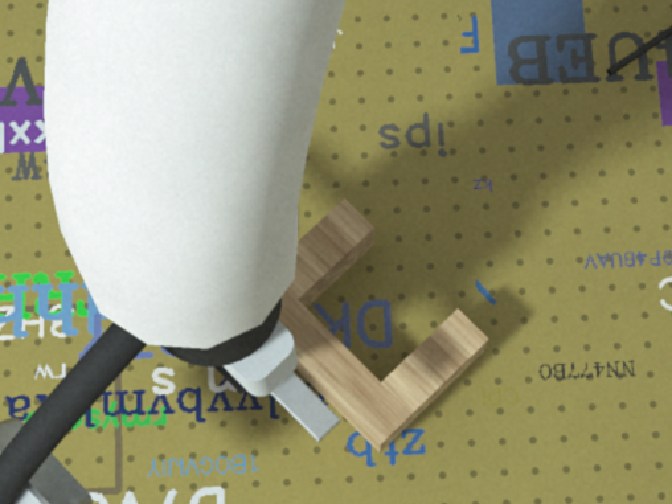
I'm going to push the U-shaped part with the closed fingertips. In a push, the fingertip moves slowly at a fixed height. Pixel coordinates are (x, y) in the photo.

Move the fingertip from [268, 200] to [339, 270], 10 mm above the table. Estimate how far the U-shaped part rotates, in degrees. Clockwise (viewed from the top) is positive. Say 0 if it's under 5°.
7
